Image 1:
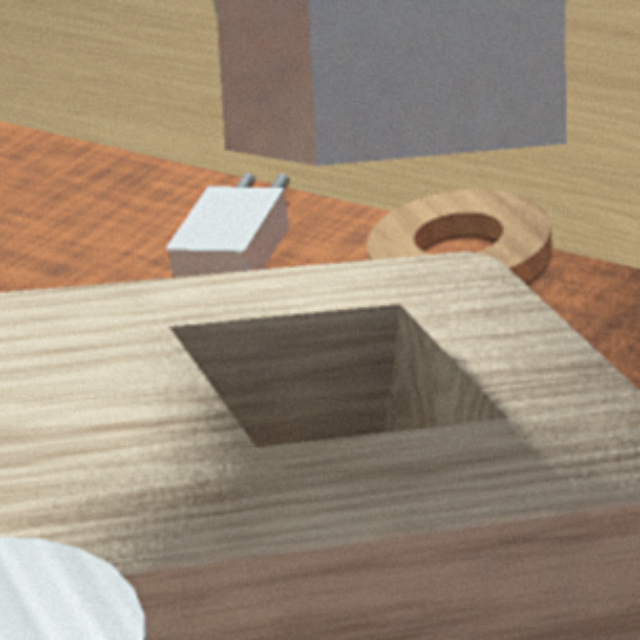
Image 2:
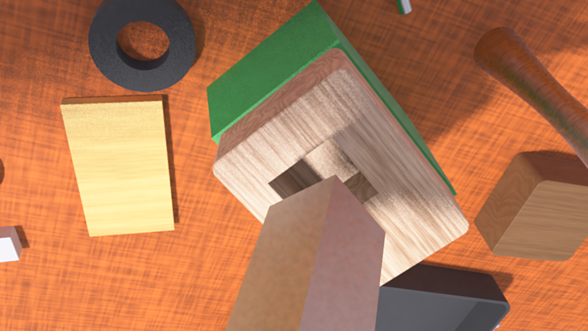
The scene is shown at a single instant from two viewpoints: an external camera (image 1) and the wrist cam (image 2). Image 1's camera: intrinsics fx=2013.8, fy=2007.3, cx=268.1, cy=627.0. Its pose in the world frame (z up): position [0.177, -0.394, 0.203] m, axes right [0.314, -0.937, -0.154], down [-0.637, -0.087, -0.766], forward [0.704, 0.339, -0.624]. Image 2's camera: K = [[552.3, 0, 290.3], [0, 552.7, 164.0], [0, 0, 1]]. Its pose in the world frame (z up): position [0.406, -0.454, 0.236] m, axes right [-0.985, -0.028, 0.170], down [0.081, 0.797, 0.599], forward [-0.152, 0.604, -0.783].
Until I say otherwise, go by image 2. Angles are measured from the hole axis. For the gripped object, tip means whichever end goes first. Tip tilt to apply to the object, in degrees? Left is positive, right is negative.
+14.9°

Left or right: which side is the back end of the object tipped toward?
Left

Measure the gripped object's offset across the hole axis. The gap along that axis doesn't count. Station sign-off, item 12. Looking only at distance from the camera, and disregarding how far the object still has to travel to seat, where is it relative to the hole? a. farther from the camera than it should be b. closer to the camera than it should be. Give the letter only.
b

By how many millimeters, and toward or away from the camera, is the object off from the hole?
3.5 mm toward the camera.

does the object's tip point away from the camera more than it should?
no

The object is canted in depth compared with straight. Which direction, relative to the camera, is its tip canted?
Toward the camera

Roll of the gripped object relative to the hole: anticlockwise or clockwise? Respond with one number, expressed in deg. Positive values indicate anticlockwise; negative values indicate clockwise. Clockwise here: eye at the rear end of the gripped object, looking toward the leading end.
-0.6
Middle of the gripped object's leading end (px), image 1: (389, 147)
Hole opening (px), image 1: (333, 370)
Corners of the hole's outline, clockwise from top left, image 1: (168, 326), (400, 303), (508, 418), (256, 448)
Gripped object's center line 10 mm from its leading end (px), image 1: (385, 51)
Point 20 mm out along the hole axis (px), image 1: (350, 208)
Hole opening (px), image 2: (323, 188)
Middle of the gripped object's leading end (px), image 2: (326, 218)
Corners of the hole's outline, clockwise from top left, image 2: (267, 183), (331, 136), (378, 192), (316, 235)
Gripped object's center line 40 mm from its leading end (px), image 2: (303, 317)
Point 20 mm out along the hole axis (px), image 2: (327, 215)
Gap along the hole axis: 27.4 mm
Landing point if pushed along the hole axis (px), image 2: (321, 180)
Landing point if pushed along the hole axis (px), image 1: (363, 373)

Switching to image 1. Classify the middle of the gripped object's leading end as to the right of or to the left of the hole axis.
Right
